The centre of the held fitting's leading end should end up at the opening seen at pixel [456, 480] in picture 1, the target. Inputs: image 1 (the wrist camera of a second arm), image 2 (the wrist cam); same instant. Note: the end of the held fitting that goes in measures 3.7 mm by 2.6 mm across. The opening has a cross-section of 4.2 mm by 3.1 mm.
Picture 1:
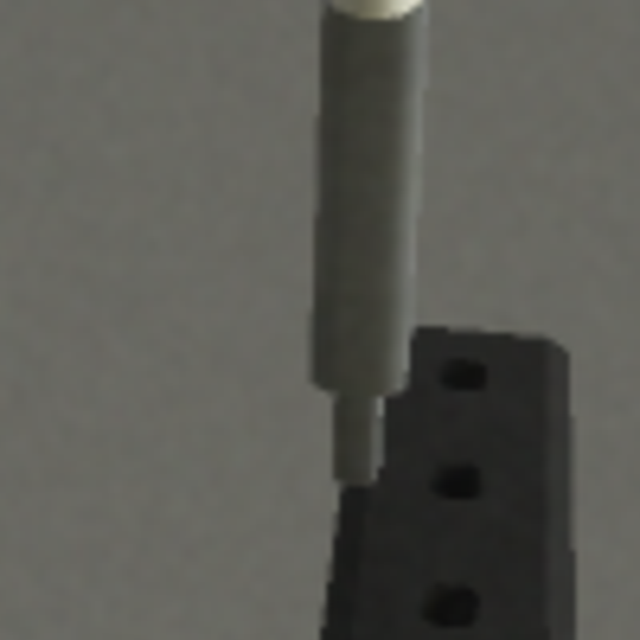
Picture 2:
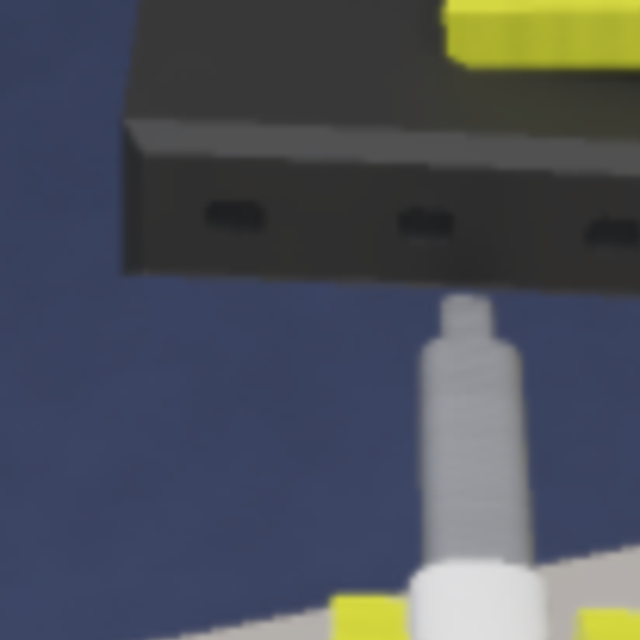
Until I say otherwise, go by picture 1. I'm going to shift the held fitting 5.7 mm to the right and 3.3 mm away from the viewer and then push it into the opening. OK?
Yes. It's already straight, so go ahead.
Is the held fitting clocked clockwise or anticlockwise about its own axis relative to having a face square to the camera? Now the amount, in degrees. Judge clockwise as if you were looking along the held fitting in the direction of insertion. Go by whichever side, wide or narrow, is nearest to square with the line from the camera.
Can't tell exactly from this view: probably between 17° clockwise and 27° anticlockwise. A closer look or another angle would help.
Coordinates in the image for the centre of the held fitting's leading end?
(355, 470)
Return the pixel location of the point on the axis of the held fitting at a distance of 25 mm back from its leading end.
(373, 45)
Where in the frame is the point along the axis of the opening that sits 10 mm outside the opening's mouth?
(472, 323)
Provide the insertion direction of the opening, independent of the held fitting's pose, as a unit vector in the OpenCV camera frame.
[-0.05, 0.85, 0.53]
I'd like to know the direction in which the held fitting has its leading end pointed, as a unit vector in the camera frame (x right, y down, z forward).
[-0.02, 0.85, 0.53]
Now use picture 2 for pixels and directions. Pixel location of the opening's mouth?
(425, 226)
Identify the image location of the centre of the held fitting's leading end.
(466, 309)
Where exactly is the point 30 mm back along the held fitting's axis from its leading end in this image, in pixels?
(480, 611)
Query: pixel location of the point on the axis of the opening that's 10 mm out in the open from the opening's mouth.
(428, 312)
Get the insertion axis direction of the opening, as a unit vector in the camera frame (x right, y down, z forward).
[0.01, -0.68, 0.74]
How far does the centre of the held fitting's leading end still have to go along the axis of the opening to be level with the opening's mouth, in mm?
1.9 mm
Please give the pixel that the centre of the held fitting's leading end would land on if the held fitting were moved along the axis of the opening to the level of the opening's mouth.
(466, 293)
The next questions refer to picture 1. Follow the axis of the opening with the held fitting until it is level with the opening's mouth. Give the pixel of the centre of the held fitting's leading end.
(353, 500)
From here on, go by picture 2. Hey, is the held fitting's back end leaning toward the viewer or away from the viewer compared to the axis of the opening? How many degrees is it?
away, 2°
